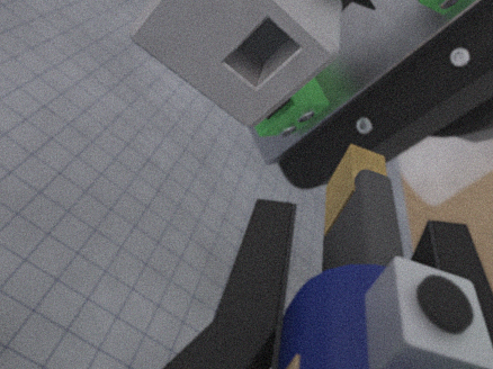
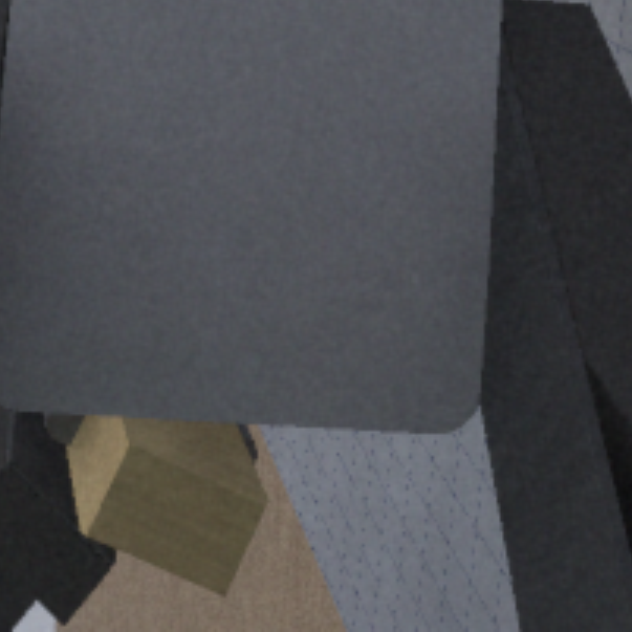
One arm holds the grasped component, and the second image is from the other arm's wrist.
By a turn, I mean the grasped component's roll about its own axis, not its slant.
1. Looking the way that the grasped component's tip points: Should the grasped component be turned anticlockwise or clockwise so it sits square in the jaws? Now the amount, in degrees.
Anticlockwise, 16°
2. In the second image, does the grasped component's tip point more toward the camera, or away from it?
Toward
